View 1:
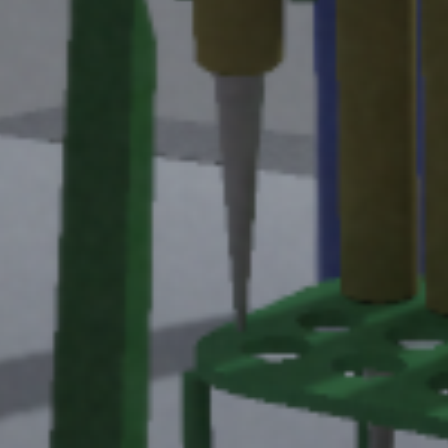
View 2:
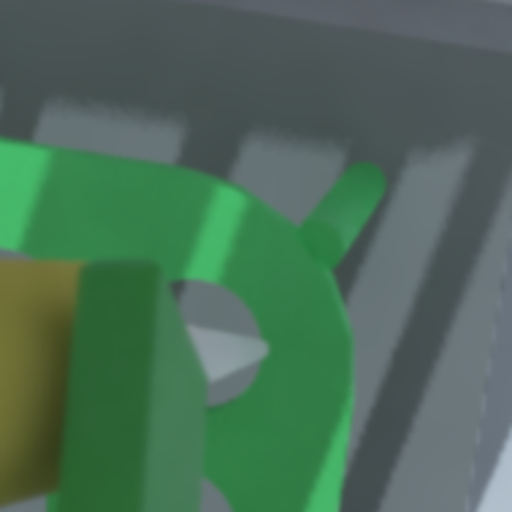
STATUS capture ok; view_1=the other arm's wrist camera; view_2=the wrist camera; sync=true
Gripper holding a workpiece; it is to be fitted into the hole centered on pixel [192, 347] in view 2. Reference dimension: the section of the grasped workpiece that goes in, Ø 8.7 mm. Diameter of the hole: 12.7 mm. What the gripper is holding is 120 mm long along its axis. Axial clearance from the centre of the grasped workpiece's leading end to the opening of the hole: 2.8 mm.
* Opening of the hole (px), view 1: (276, 347)
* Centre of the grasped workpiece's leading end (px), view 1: (240, 328)
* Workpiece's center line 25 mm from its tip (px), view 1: (240, 194)
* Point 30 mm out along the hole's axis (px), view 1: (273, 174)
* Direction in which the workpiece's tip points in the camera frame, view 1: [0.00, 0.95, 0.30]
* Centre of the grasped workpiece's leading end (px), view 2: (258, 349)
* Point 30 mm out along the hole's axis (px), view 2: (123, 427)
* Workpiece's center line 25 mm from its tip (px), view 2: (179, 358)
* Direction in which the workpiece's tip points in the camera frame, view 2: [0.12, -0.02, 0.99]
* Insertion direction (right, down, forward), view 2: [0.02, -0.19, 0.98]
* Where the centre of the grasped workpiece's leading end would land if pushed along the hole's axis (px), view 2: (263, 342)
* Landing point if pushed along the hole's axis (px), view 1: (241, 344)
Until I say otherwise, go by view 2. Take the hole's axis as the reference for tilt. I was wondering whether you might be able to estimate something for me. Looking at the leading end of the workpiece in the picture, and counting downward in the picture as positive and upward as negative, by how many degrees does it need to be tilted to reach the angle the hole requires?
-10.1°
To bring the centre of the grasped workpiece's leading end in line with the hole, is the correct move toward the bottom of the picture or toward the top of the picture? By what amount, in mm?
0.4 mm down
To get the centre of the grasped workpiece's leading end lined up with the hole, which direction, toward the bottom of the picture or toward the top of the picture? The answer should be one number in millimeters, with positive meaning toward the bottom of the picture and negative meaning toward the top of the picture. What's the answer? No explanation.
0.4
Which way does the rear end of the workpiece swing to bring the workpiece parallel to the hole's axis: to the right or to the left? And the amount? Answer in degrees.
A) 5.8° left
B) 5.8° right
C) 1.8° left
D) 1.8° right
B
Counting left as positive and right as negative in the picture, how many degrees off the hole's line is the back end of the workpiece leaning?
5.8°
